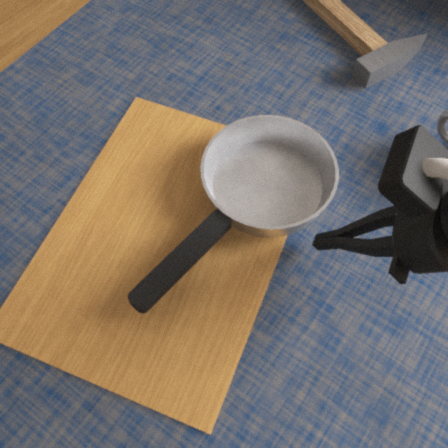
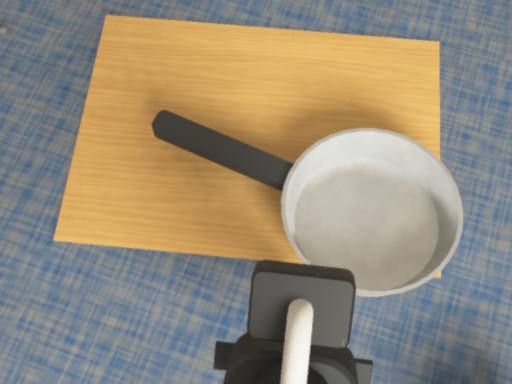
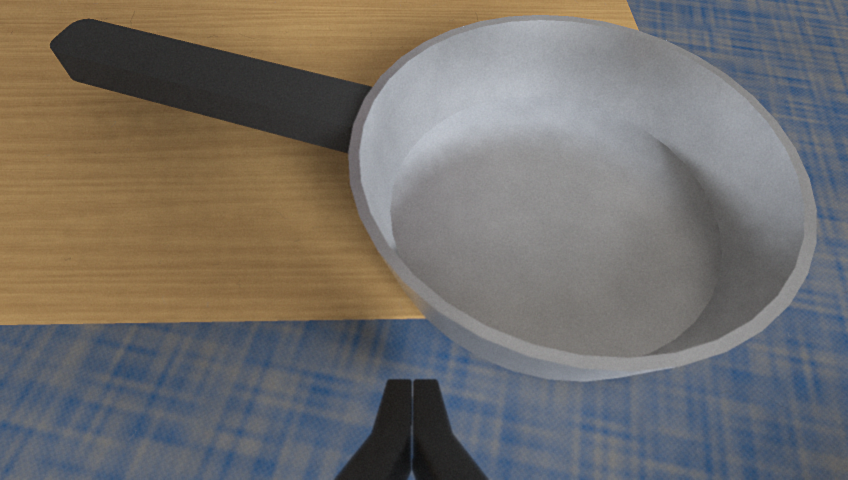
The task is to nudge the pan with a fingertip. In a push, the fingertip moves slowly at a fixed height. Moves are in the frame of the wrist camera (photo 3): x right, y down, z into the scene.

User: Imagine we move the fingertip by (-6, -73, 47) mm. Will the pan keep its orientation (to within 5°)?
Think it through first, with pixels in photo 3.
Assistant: The push goes from (412, 397) to (399, 161).
In photo 3, it goes mostly up.
The center of mass is at (529, 188). Projected to the push's height, it's at (531, 182).
The push's line passes left of the center of mass.
Pushing up, left of the center of mass, turns it clockwise.
Answer: No
